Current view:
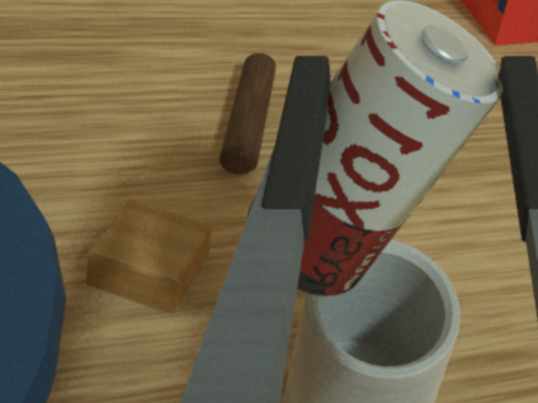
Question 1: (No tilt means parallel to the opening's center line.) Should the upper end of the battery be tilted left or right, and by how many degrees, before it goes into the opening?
Left, 19 degrees
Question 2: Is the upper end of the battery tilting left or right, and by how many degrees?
Right, 19 degrees
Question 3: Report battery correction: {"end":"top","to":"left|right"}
{"end":"top","to":"left"}
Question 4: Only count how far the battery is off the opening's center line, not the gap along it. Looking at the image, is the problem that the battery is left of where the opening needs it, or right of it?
It's left of it.
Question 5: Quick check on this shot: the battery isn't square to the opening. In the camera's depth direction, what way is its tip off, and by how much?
Toward the camera, 6°
